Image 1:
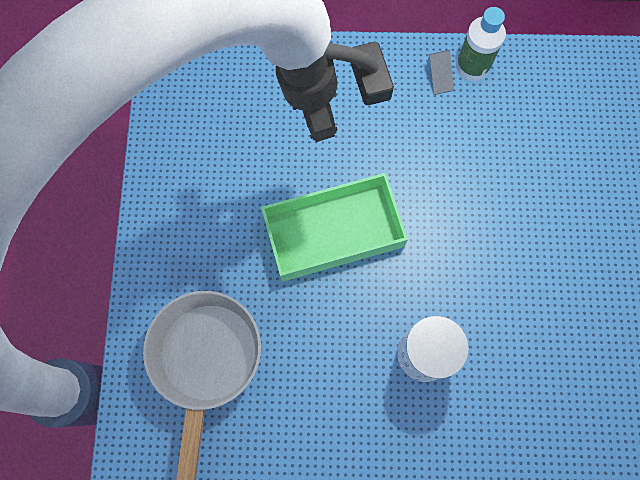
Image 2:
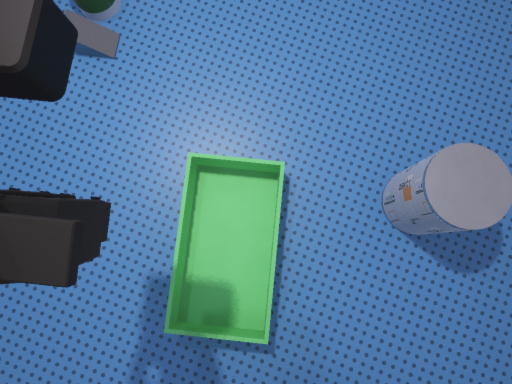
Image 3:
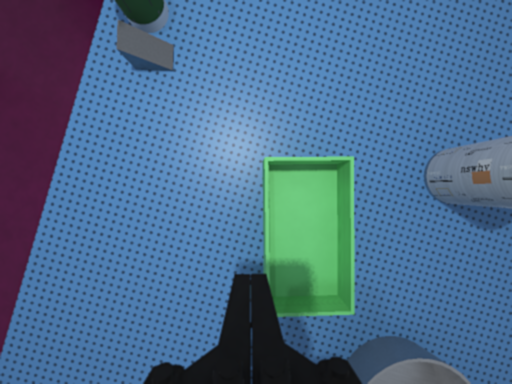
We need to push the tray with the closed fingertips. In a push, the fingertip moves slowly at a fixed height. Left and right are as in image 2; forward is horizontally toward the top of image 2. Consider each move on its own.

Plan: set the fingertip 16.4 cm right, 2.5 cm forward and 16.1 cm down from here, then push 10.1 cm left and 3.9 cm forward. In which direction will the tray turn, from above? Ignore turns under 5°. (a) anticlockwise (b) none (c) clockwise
a

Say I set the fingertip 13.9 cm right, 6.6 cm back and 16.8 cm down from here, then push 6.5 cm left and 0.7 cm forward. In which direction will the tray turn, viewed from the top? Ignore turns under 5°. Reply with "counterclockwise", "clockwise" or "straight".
clockwise

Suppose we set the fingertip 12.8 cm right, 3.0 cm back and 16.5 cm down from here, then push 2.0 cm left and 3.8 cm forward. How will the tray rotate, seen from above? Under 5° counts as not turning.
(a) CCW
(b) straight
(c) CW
a

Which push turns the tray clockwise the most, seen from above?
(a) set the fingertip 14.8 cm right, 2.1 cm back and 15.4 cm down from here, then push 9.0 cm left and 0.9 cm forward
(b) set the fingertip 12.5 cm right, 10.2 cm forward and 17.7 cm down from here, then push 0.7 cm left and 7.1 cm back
(b)

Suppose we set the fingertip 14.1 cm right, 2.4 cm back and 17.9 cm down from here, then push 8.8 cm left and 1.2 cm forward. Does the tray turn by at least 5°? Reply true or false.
false

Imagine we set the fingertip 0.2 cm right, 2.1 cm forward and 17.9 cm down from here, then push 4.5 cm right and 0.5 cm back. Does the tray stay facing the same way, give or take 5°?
No.

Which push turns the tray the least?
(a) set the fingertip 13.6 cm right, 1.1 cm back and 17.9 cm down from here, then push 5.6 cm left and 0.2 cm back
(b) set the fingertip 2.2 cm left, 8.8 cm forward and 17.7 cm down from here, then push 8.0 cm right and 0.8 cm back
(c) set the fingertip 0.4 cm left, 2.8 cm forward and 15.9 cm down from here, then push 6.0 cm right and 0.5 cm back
(a)

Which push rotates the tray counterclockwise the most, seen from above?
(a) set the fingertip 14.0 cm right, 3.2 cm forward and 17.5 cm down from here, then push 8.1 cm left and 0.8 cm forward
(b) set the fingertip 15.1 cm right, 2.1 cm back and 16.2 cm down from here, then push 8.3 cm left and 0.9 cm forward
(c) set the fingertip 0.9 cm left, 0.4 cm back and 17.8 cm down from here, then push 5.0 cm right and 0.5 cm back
(a)
